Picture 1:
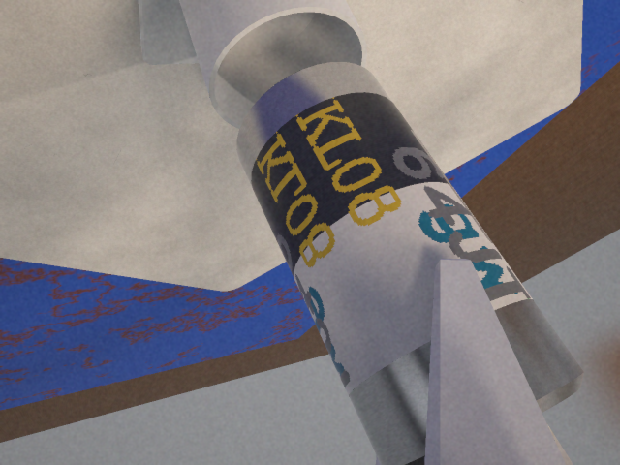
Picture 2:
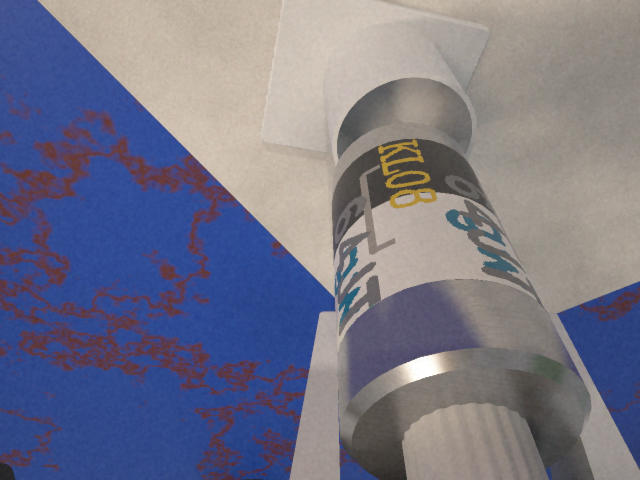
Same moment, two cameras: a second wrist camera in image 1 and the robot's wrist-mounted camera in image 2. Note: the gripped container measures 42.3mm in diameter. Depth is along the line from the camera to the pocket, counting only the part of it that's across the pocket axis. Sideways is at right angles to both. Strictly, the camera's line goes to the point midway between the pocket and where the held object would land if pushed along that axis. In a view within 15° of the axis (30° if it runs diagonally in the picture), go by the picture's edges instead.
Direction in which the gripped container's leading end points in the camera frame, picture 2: [0.00, -0.60, 0.80]
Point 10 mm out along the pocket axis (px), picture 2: [410, 158]
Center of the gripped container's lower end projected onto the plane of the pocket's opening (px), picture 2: [387, 147]
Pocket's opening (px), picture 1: [290, 79]

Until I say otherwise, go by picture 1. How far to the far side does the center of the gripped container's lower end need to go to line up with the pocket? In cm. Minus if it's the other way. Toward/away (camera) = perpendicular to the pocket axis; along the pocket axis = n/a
0.6

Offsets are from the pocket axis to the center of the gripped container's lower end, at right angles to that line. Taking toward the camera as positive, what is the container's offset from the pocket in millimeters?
6 mm
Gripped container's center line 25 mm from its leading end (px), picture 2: [411, 231]
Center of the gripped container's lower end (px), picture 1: [308, 122]
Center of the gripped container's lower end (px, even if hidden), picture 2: [399, 183]
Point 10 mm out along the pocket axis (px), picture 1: [300, 104]

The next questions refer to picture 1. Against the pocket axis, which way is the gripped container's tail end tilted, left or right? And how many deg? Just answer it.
6° right

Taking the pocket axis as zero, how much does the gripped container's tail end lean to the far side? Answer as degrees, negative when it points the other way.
-2

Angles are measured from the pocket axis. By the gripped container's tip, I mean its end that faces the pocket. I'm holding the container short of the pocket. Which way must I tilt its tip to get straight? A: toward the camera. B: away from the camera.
A
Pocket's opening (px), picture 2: [404, 142]
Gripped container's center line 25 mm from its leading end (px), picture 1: [348, 193]
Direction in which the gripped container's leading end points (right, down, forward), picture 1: [-0.41, -0.80, 0.43]
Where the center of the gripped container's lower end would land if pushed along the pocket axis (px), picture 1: [284, 66]

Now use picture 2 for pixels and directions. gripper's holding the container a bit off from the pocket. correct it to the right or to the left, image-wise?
to the right
